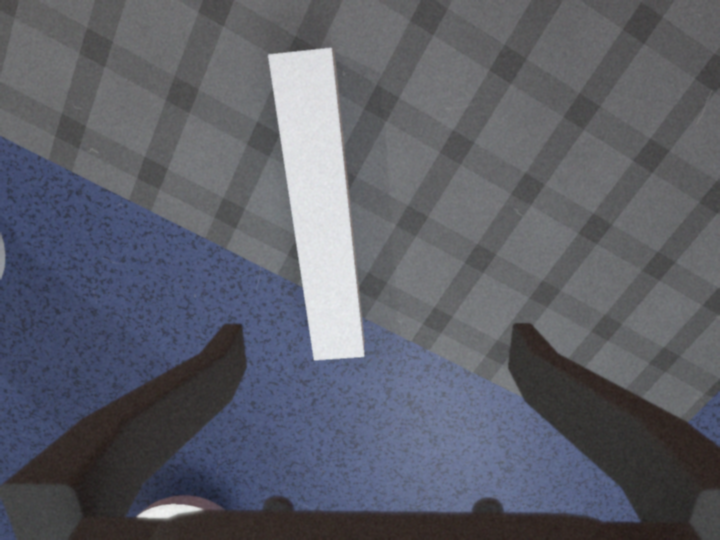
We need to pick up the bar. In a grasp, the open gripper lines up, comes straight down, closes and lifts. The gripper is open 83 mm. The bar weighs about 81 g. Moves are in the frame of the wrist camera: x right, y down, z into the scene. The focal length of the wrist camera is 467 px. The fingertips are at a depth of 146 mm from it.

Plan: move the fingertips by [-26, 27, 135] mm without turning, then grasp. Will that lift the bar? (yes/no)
yes
